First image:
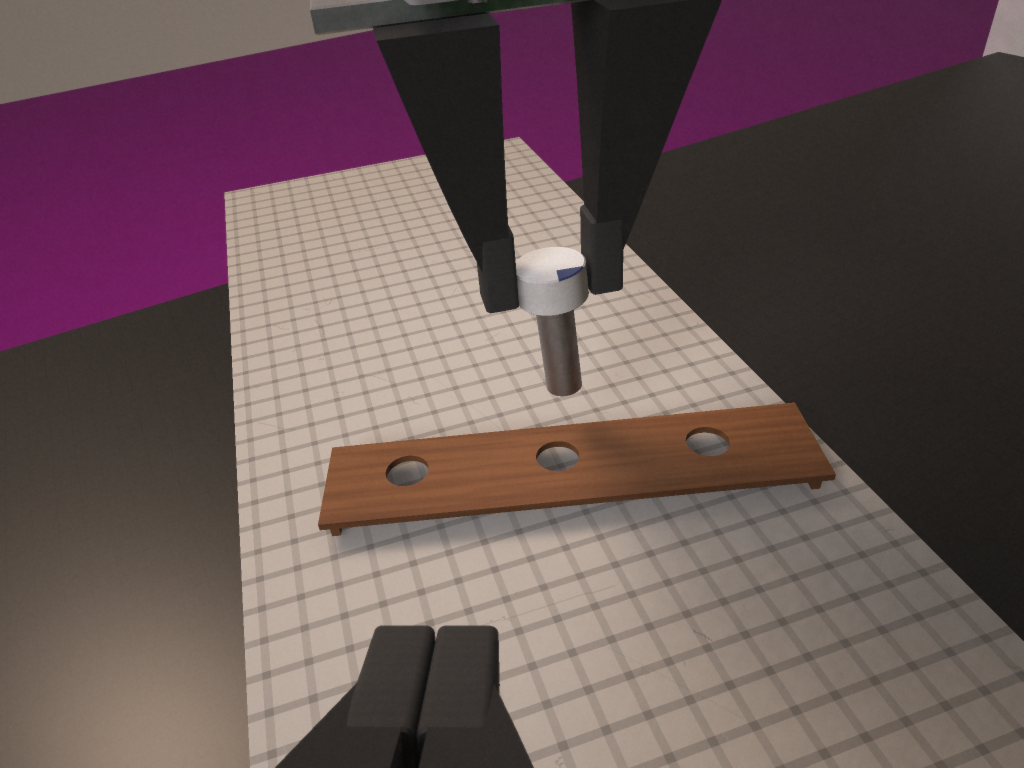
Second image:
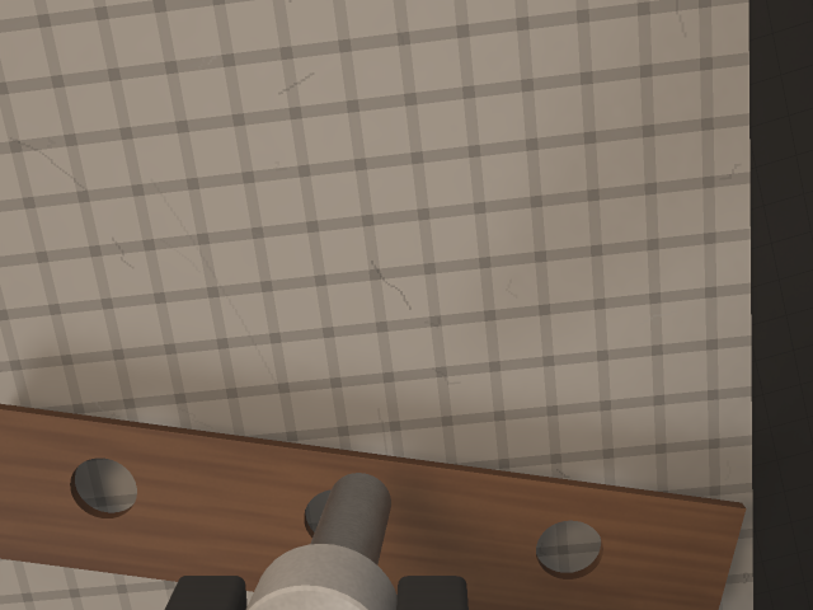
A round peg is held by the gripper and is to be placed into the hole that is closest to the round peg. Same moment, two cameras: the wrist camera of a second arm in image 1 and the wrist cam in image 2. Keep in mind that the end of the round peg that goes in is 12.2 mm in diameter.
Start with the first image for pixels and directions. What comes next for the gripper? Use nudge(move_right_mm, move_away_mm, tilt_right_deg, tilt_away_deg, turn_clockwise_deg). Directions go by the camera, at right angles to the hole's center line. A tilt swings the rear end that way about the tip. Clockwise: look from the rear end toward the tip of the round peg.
nudge(-3.4, -15.7, 4, -1, 0)
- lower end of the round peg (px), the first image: (564, 385)
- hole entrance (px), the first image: (557, 455)
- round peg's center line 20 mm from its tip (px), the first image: (558, 337)
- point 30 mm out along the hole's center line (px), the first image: (554, 387)
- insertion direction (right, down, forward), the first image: [0.07, 0.79, 0.61]
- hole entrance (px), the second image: (337, 519)
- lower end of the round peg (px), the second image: (360, 501)
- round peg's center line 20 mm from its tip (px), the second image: (343, 556)
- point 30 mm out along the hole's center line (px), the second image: (320, 603)
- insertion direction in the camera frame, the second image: [0.03, -0.28, 0.96]
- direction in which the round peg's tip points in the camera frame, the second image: [0.09, -0.25, 0.96]
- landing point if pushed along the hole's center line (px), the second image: (366, 459)
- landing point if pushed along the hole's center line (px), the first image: (565, 425)
